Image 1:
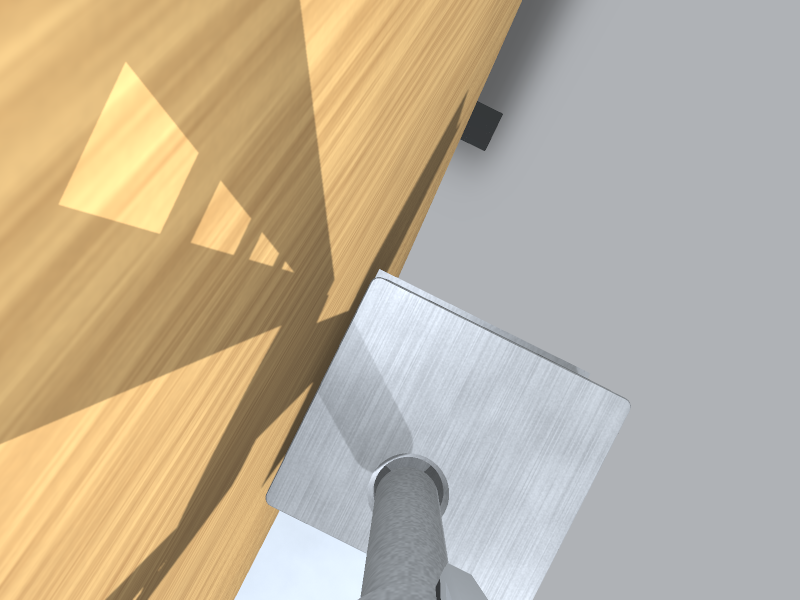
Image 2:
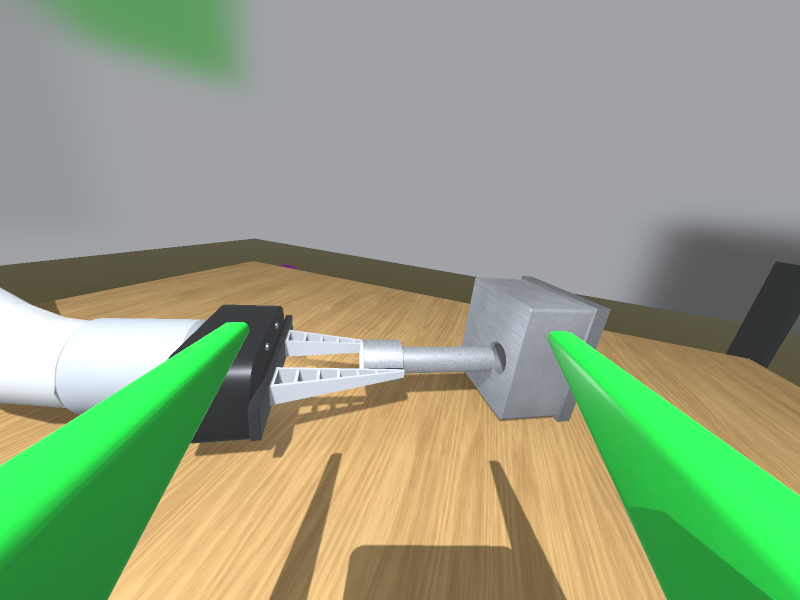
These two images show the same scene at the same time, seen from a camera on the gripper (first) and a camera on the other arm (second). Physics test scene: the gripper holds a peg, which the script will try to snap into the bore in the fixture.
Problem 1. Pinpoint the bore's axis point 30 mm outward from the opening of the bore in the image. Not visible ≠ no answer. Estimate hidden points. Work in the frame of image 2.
(465, 358)
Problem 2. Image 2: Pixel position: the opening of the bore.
(496, 358)
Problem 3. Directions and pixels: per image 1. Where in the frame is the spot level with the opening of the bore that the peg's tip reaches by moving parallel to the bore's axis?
(406, 489)
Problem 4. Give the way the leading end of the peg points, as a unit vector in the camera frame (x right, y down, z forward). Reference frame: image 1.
[0.01, -0.03, 1.00]
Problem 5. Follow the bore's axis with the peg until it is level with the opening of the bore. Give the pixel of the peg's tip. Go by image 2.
(495, 358)
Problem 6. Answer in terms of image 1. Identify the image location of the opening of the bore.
(408, 493)
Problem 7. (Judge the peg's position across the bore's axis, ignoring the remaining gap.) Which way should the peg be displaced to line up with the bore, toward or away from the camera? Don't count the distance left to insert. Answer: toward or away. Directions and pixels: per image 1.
away
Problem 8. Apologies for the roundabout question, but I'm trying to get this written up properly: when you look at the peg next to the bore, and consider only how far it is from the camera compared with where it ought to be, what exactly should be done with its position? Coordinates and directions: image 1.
Move it farther from the camera
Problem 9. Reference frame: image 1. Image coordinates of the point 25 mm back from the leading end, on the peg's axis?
(406, 531)
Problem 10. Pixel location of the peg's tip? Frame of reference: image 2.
(487, 358)
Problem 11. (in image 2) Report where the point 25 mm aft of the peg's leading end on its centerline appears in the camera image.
(462, 359)
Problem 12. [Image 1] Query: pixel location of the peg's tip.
(406, 498)
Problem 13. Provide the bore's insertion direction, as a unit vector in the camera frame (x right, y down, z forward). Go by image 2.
[0.97, 0.03, 0.23]
